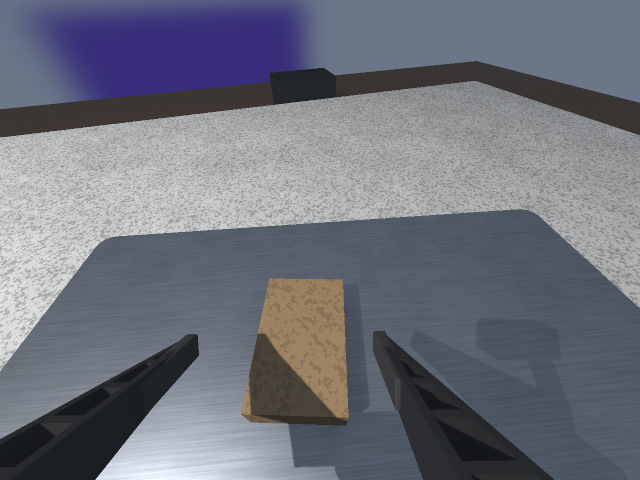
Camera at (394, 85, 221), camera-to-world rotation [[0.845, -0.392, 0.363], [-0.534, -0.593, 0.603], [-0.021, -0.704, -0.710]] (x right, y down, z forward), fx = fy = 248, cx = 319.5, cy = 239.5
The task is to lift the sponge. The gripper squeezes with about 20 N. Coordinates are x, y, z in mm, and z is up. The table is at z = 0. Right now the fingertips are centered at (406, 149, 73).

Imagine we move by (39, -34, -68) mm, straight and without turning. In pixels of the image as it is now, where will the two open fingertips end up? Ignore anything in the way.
(293, 390) and (429, 388)

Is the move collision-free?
No.

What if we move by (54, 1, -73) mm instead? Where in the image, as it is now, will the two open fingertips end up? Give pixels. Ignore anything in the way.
(290, 344) and (408, 342)

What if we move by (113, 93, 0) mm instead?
(293, 202) and (398, 200)

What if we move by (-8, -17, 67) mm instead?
(115, 322) and (412, 316)

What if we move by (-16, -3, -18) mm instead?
(184, 374) and (352, 371)

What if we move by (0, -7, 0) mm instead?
(201, 355) and (381, 352)

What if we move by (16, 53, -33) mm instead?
(217, 296) and (340, 294)

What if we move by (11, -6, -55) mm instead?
(241, 372) and (379, 370)

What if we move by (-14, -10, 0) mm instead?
(176, 373) and (364, 370)
